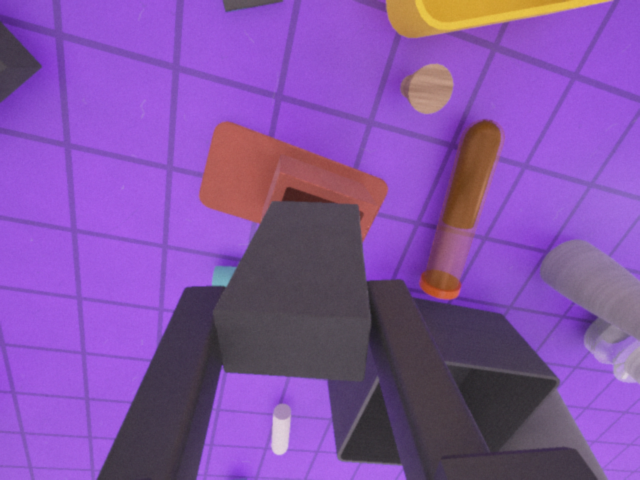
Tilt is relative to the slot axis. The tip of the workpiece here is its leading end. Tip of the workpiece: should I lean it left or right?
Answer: Left.
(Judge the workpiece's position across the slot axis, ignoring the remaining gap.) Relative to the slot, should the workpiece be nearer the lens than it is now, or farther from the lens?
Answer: Farther
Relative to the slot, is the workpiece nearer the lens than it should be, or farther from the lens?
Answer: Nearer
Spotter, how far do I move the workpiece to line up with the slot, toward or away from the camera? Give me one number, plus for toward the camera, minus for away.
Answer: -2.4 mm
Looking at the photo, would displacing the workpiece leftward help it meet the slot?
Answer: No
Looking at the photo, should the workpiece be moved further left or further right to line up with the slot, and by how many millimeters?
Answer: Further right, 2.1 mm
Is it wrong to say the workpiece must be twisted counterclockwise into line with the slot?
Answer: Yes
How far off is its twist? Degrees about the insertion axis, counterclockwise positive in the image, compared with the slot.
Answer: +21
